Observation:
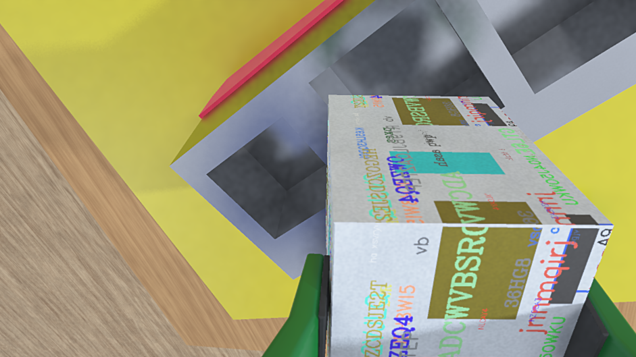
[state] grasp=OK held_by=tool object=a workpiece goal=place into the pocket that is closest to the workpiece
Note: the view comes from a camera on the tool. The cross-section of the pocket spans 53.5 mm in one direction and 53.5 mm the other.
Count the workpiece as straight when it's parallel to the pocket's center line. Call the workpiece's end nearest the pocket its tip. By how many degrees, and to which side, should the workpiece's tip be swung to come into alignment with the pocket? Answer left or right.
4.5 degrees, right
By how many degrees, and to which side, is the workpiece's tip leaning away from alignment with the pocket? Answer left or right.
4.5 degrees, left
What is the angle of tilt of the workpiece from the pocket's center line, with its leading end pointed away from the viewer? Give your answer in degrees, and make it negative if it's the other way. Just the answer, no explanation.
2.0
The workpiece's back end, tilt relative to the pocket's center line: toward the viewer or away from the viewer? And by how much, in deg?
toward, 2.0°
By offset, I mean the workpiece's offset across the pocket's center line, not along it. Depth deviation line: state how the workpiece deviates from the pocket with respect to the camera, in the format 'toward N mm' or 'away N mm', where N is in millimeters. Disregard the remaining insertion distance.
away 16.1 mm
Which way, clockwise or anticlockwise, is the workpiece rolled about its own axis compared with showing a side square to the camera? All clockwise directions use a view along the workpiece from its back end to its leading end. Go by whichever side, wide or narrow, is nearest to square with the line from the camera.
clockwise
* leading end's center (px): [400, 166]
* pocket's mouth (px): [406, 94]
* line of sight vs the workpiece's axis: 28.6°
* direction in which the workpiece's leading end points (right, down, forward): [0.00, -0.48, 0.88]
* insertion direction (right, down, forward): [0.07, -0.53, 0.85]
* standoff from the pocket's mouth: 25.4 mm
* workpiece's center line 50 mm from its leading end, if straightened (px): [415, 261]
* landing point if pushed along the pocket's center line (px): [396, 135]
